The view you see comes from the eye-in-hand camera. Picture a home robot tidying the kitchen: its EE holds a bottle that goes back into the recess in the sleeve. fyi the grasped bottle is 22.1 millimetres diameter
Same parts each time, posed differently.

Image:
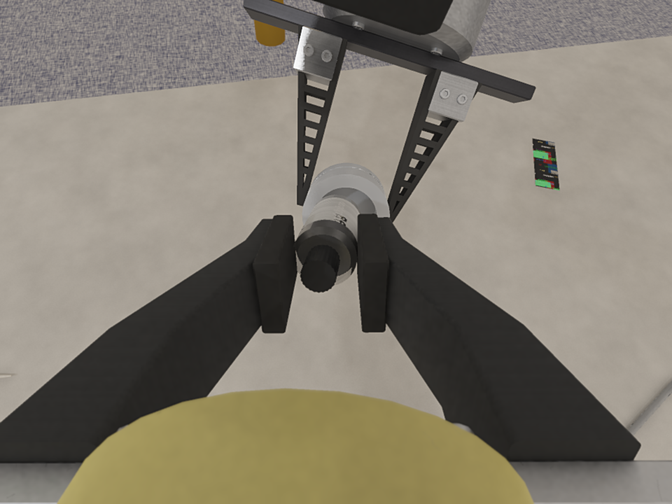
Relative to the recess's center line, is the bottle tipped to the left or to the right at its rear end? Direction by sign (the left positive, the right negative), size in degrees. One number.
4

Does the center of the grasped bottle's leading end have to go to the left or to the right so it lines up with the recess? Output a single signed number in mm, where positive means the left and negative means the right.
-4.0

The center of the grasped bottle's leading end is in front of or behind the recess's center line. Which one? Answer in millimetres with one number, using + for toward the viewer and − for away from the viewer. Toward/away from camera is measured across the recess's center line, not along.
2.5

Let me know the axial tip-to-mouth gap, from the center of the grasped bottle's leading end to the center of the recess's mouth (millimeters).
8.0 mm

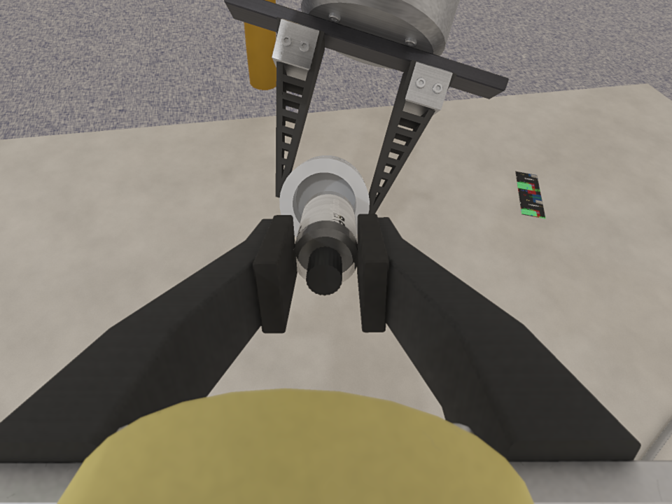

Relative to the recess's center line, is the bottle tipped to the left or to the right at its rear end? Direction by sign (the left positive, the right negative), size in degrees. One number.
-1

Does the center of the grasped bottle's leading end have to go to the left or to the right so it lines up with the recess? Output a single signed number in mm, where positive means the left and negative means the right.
2.2

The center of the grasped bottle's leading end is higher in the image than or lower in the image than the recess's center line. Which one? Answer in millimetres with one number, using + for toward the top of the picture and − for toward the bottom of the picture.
-3.1

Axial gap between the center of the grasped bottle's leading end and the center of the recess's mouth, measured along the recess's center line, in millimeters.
Can't tell exactly when looking along the axis: about 0 to 17 mm. A look from the side would settle it.

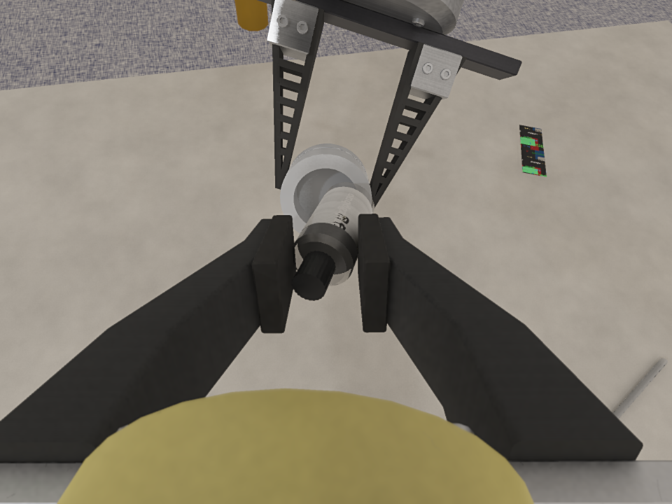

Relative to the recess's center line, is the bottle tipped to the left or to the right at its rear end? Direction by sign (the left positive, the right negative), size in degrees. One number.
14

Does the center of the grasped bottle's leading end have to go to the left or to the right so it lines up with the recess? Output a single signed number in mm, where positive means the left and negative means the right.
10.3

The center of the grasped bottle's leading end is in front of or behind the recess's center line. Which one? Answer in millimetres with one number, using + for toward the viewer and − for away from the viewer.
0.3

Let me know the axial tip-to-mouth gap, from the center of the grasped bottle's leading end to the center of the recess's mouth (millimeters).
5.1 mm
